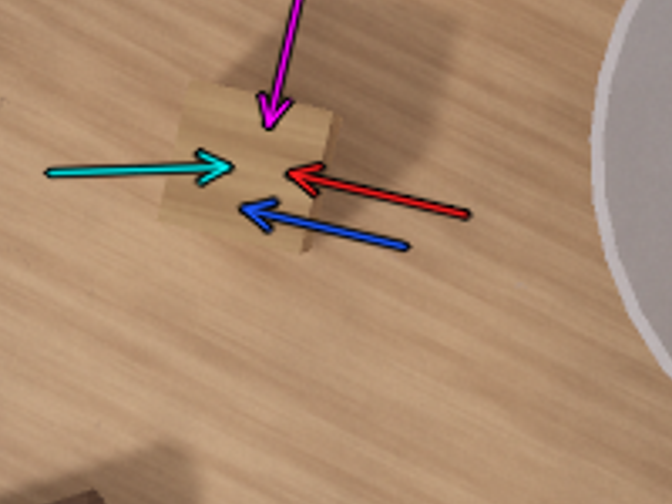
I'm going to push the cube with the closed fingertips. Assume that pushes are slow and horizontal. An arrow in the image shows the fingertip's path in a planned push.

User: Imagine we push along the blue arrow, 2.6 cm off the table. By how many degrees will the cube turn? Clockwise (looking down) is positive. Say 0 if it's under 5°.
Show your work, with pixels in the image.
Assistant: The push goes from (405, 246) to (245, 209).
In the image, it goes mostly left.
The center of mass is at (253, 167). Projected to the push's height, it's at (249, 166).
The push's line passes below the center of mass.
Pushing left, below the center of mass, turns it clockwise.
Answer: 19
